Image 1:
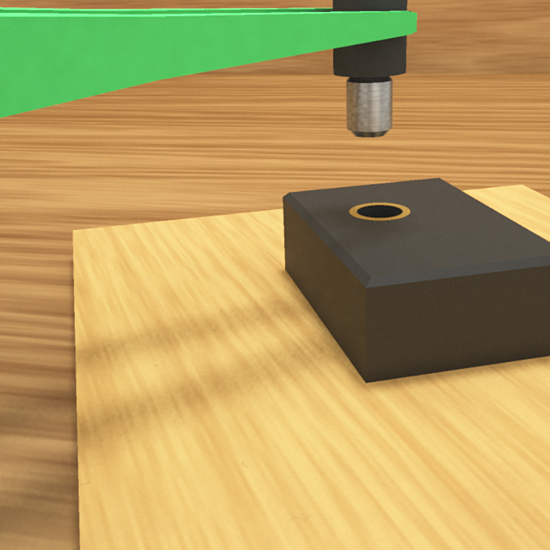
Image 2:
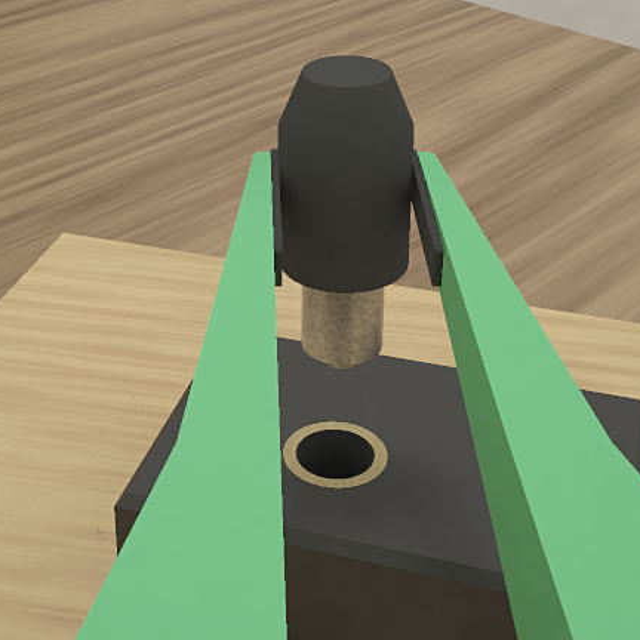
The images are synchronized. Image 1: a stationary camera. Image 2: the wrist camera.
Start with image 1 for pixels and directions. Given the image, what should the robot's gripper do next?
Move the grasped round plug 0.26 cm to the right and 0.21 cm further from the camera. Then push it straight in.
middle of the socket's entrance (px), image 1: [379, 211]
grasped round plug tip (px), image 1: [369, 134]
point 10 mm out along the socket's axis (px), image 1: [380, 171]
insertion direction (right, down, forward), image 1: [0.04, 0.93, 0.36]
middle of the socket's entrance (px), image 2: [335, 453]
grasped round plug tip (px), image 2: [342, 352]
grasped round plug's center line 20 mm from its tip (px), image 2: [344, 218]
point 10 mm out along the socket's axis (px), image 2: [337, 395]
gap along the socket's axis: 1.93 cm
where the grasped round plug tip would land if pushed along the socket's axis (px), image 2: [337, 469]
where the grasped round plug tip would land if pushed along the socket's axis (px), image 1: [368, 214]
